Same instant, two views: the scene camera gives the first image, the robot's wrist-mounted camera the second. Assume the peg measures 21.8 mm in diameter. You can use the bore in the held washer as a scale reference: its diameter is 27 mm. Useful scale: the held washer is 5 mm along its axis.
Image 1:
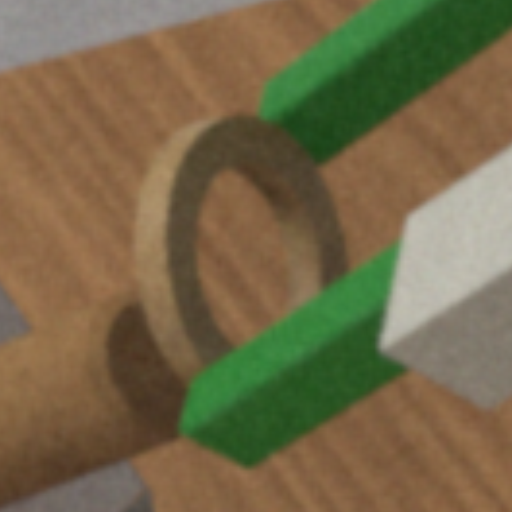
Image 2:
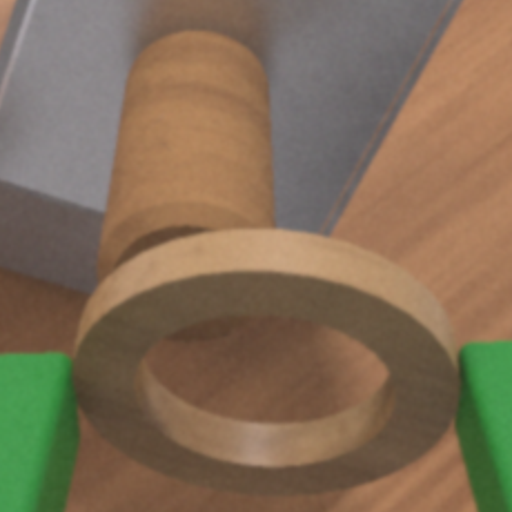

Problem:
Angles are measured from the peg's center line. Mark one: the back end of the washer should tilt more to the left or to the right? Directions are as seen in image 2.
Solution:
right

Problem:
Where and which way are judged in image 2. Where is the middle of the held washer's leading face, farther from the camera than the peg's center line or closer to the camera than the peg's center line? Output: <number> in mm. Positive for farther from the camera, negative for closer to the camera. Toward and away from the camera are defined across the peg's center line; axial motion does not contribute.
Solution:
-3.2

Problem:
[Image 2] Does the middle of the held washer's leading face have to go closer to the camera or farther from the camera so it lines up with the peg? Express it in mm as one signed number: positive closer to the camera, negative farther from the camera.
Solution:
-3.2

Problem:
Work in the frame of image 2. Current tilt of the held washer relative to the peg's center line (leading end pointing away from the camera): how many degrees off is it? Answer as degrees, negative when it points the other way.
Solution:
-11

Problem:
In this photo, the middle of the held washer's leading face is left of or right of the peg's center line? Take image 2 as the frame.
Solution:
right
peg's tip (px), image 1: [154, 363]
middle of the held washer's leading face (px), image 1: [228, 266]
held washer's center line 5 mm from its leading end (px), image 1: [257, 261]
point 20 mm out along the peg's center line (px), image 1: [253, 322]
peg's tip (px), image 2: [186, 285]
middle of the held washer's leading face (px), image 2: [266, 353]
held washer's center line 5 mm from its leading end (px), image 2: [264, 392]
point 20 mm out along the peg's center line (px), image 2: [179, 407]
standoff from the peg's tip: 15.2 mm
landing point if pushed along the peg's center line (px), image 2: [264, 264]
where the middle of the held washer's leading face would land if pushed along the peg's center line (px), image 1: [154, 298]

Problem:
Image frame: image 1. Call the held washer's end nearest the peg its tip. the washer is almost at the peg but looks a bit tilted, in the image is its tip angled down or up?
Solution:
its tip is angled up.

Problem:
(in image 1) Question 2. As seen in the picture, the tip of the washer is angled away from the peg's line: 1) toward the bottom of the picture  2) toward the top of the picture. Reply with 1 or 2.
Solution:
2
